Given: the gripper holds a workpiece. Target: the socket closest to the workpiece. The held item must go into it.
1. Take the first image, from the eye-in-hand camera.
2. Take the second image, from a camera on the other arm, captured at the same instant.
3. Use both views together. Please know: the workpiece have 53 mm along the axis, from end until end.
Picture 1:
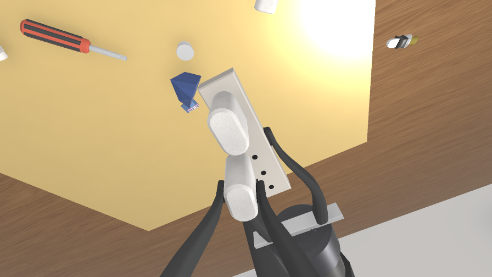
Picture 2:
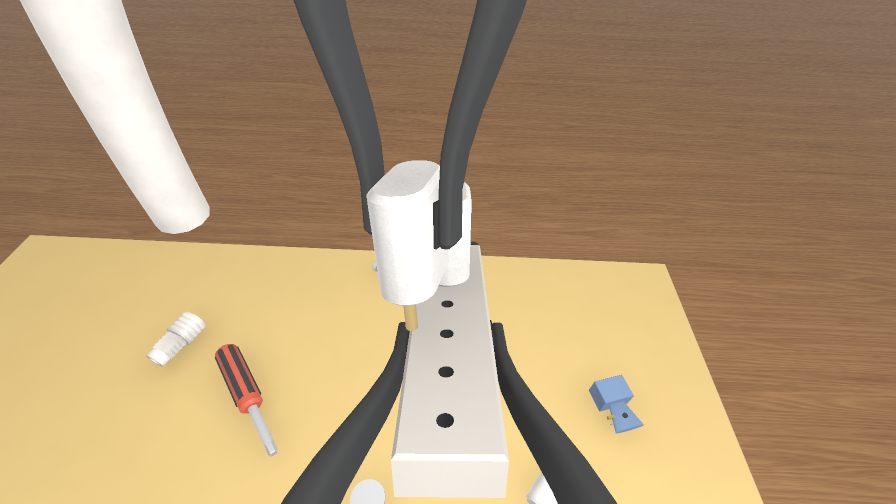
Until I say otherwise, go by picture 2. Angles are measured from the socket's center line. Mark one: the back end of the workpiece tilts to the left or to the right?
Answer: left

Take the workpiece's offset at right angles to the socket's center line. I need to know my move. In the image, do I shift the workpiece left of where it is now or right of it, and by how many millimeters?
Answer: Right of it, 10.4 mm

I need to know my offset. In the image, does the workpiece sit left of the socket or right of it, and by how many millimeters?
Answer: Left of it, 10.4 mm

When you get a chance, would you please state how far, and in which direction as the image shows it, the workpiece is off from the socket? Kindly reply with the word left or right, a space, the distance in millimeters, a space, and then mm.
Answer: left 10.4 mm

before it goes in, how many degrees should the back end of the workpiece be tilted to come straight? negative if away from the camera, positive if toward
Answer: -3°

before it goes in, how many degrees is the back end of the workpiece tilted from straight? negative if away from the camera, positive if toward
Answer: +3°

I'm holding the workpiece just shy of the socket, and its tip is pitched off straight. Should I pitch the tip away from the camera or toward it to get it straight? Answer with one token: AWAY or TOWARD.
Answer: TOWARD

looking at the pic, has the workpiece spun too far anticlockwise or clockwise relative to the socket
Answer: clockwise

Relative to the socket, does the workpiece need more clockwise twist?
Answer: No.

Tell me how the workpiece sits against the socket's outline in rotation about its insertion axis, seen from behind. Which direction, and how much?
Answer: Clockwise, 13 degrees

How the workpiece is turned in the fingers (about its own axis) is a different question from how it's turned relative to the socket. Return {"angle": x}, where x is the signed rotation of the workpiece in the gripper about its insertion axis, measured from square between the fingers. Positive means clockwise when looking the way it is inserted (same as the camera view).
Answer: {"angle": -14}

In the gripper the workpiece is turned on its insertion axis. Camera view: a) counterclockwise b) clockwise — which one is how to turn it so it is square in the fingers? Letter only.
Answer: b
